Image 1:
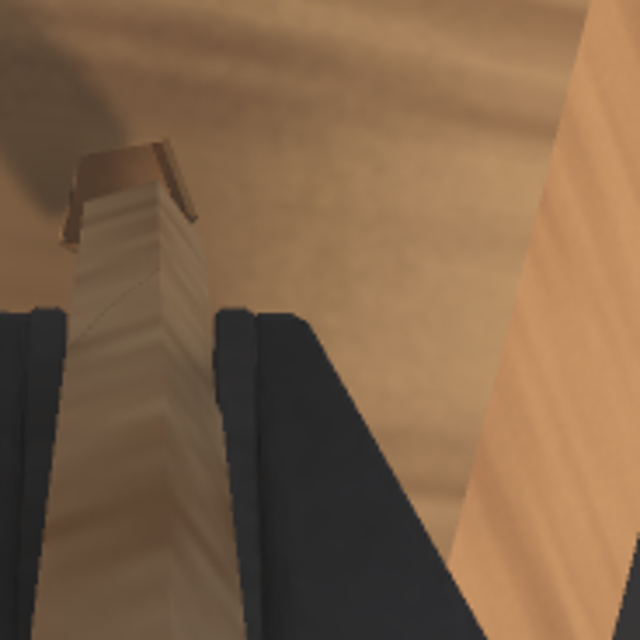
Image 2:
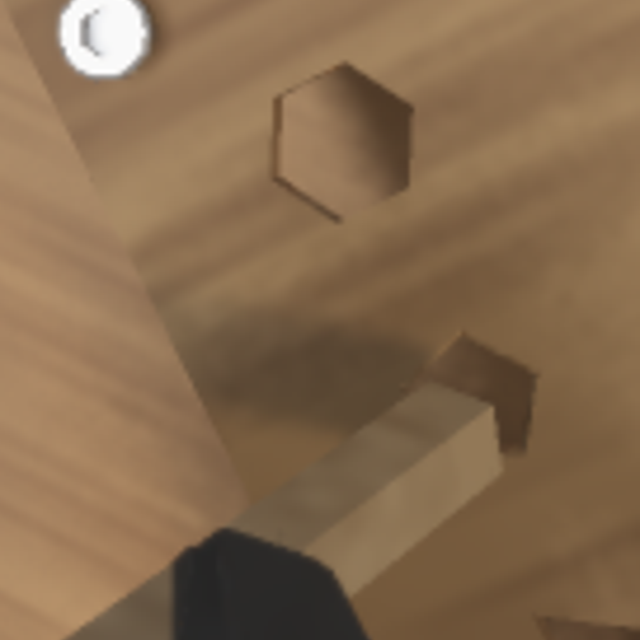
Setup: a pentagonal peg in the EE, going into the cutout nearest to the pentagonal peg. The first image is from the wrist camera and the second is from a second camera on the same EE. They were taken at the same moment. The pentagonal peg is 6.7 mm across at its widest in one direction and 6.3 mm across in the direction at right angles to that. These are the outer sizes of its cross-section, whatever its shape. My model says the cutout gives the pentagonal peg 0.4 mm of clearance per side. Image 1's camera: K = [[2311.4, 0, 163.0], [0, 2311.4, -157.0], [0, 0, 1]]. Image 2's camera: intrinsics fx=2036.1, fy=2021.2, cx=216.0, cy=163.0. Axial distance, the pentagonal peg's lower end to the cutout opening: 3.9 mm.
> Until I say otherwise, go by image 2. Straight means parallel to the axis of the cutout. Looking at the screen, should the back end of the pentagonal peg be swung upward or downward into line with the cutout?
upward
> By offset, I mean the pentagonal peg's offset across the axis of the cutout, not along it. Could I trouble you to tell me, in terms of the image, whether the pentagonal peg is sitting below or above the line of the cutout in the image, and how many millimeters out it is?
Below, 1.2 mm
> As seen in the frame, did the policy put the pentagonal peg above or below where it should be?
Below
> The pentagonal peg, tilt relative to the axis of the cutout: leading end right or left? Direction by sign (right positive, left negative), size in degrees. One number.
20
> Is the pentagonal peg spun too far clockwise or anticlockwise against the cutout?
anticlockwise
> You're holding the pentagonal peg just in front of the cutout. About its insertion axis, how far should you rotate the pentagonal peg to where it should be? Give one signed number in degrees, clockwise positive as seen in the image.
+14°
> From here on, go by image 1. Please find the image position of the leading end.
(137, 240)
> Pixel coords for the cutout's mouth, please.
(127, 207)
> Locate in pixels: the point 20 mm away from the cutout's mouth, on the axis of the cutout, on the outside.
(293, 319)
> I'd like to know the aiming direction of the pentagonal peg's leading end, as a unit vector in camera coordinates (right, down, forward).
[-0.01, -0.06, 1.00]
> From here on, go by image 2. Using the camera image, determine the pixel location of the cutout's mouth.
(471, 402)
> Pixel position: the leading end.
(454, 435)
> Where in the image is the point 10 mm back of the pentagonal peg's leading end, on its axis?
(363, 504)
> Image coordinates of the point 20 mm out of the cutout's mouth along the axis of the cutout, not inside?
(410, 477)
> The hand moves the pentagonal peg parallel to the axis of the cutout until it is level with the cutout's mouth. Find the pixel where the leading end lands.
(465, 422)
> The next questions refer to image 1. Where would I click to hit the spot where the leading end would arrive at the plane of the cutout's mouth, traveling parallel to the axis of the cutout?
(108, 220)
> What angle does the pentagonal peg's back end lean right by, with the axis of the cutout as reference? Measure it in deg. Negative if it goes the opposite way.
-23
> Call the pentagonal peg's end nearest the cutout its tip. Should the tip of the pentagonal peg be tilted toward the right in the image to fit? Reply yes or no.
no
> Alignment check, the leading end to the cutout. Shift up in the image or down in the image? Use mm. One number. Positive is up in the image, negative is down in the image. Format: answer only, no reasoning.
0.6
